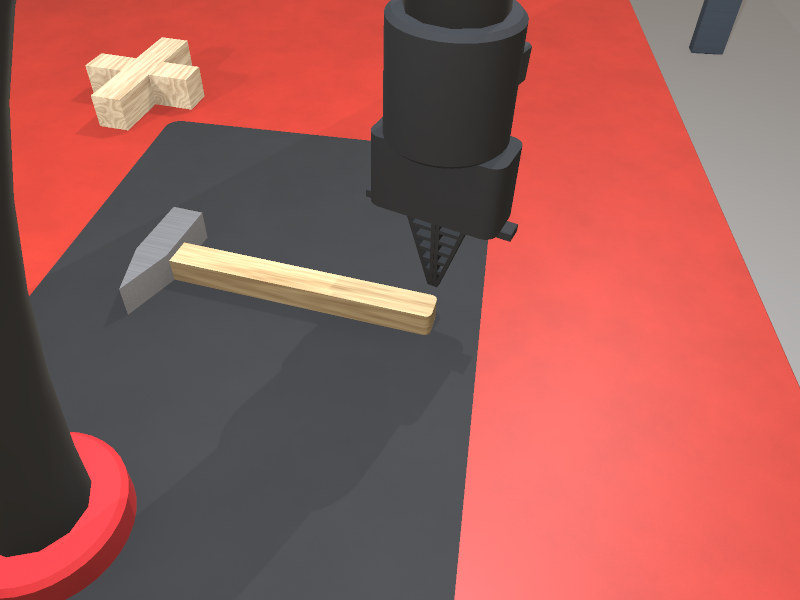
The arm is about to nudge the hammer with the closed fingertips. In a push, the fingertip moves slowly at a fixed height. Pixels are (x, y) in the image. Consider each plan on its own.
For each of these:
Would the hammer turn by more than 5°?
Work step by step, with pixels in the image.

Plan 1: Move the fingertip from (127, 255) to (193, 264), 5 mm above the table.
Center of mass: (181, 255)
Looking along the push, its line passes 1 mm right of the center of mass.
That leaves almost no lever to turn it.
Answer: No.

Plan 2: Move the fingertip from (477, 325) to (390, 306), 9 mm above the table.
Center of mass: (181, 255)
Looking along the push, its line passes 2 mm left of the center of mass.
That leaves almost no lever to turn it.
Answer: No.
